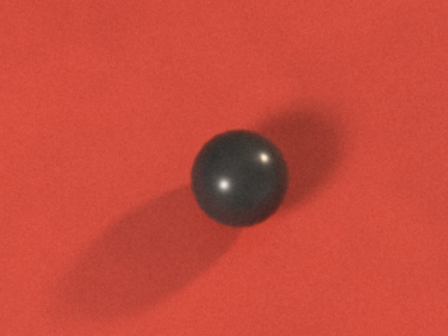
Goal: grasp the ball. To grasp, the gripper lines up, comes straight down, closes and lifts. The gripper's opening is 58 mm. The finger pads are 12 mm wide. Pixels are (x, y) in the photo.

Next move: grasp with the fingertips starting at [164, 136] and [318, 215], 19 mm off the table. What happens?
It's held firmly, and lifts cleanly.
